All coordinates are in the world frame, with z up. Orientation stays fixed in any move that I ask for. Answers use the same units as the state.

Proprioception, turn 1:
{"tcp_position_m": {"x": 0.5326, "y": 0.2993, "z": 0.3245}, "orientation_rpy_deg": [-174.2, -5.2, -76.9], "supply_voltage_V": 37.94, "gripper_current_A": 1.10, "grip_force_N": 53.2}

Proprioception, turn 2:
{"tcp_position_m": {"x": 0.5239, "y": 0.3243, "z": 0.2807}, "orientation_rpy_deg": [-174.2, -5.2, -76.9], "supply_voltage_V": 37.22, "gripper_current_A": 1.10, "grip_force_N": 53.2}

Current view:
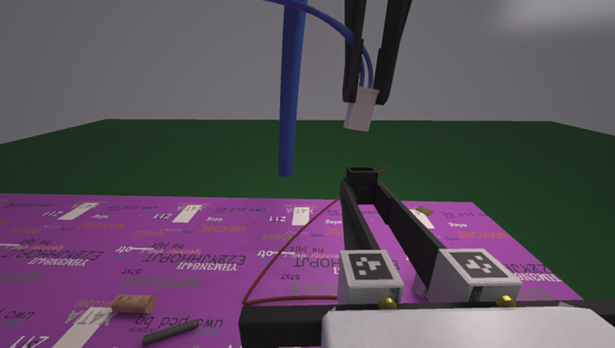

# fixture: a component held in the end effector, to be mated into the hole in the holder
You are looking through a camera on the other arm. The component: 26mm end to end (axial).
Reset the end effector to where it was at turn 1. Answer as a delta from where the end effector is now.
{"x": 0.0087, "y": -0.0250, "z": 0.0438}

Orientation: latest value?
[-174.2, -5.2, -76.9]
